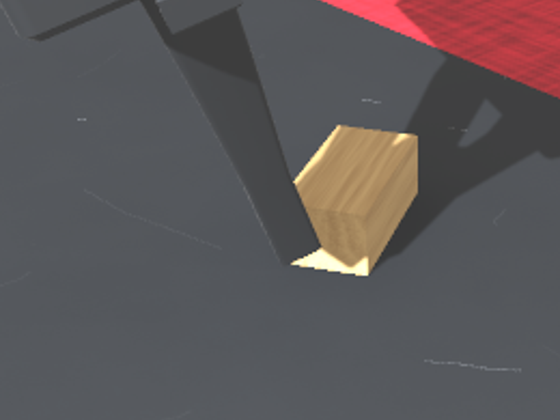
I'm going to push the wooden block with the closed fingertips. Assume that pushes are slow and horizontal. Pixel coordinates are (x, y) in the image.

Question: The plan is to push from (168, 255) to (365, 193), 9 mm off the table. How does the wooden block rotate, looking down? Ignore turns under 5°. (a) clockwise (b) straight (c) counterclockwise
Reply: c
